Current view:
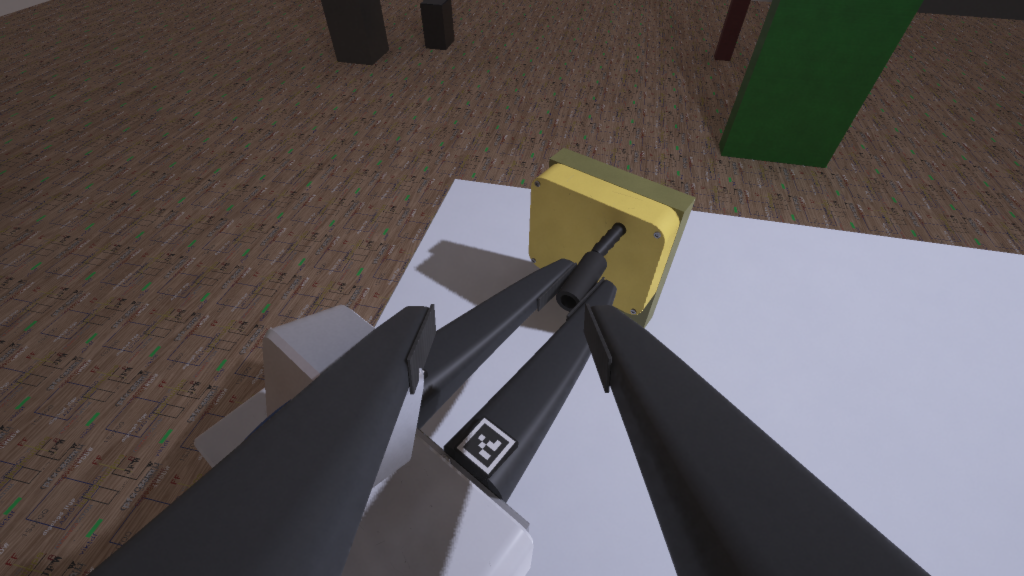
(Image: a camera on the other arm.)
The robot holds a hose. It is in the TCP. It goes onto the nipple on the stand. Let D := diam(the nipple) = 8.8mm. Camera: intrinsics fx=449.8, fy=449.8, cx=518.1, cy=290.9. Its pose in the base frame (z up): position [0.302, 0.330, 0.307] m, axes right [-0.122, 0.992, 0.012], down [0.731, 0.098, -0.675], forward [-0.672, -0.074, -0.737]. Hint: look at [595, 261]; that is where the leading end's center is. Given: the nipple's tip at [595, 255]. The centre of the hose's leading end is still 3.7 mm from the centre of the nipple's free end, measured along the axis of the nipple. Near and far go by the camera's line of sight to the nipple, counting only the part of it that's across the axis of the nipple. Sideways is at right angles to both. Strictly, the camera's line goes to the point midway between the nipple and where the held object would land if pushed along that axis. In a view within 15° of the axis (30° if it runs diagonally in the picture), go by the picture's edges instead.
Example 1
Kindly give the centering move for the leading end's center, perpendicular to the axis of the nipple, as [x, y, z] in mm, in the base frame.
[-1.1, -1.9, 0.7]

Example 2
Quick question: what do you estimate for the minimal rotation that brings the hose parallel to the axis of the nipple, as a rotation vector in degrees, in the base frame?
[0, 0, -7]

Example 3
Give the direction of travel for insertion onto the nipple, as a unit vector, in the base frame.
[-0.87, 0.49, 0.00]

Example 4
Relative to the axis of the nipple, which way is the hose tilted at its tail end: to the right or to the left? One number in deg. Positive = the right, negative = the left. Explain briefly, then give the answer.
Leading end at [595, 261]
30 mm back along its center line: [572, 295]
If it were straight, that would be at [566, 293]
The difference has a component of 6.2 px to the right
At about 1.94 px/mm, that's 6.2 / 1.94 = 3.2 mm
Its tail end leans asin(3.2 / 30) = 6° that way, so its leading end points to the left
=> 6
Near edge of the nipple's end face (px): [598, 252]
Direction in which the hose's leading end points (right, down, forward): [0.50, -0.64, 0.59]
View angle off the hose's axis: 45°
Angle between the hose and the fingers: 9°
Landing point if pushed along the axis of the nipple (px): [598, 257]
